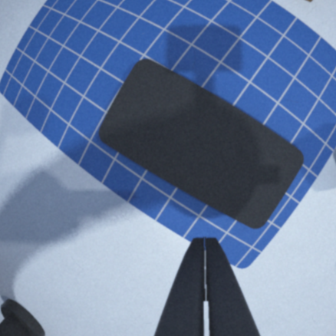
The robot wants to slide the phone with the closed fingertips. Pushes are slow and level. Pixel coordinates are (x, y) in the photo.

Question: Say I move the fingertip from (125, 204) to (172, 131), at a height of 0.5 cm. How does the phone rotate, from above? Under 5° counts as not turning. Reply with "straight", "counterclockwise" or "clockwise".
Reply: clockwise

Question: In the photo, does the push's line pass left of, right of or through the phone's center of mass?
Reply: Left of it

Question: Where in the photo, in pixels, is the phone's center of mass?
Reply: (201, 144)

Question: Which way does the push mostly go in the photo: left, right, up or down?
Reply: up
